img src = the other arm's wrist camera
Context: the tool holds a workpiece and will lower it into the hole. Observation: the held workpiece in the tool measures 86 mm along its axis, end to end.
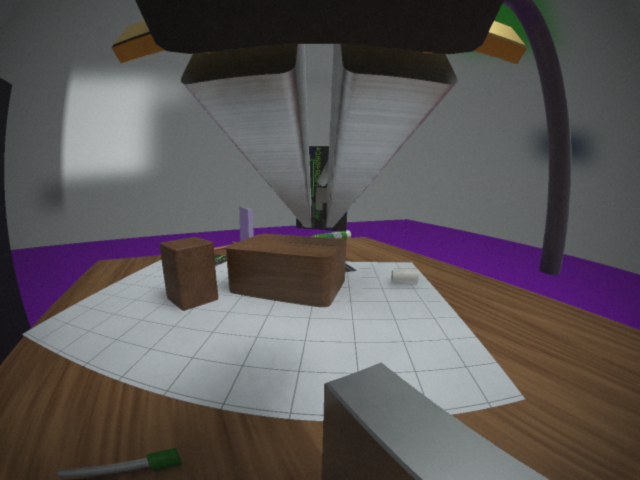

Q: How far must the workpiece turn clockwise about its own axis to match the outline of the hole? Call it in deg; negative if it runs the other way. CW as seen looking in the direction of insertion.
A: 0
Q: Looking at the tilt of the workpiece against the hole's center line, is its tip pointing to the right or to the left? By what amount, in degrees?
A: left, 1 degree
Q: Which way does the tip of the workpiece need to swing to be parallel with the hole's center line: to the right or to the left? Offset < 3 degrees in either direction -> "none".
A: none
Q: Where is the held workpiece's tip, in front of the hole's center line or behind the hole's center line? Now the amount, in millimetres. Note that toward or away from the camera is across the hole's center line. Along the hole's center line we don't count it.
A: Can't tell exactly from this view: probably between 21.0 mm in front and 1.0 mm in front. A closer look or another angle would help.
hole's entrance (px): [309, 243]
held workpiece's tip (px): [320, 229]
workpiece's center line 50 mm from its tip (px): [321, 181]
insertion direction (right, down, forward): [-0.01, 0.98, 0.20]
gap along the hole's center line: 15.9 mm
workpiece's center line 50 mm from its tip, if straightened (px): [321, 181]
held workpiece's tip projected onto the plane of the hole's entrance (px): [320, 244]
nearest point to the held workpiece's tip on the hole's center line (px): [309, 229]
